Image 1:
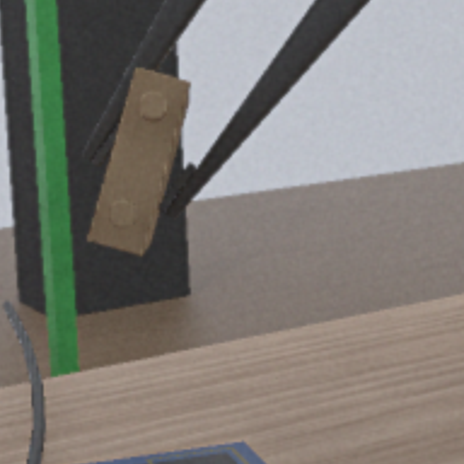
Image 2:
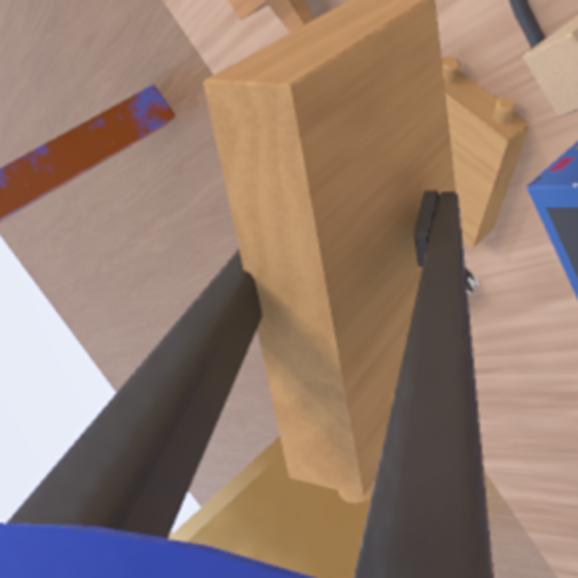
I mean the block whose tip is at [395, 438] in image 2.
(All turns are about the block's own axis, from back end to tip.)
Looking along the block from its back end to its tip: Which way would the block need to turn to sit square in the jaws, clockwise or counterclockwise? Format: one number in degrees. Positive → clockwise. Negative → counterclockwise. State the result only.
-19
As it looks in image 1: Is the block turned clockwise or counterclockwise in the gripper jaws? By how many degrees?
19 deg counterclockwise
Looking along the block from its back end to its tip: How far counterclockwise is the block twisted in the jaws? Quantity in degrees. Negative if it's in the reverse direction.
-19
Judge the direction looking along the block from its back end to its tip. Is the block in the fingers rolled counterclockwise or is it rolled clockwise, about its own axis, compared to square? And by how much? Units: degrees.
19 deg clockwise
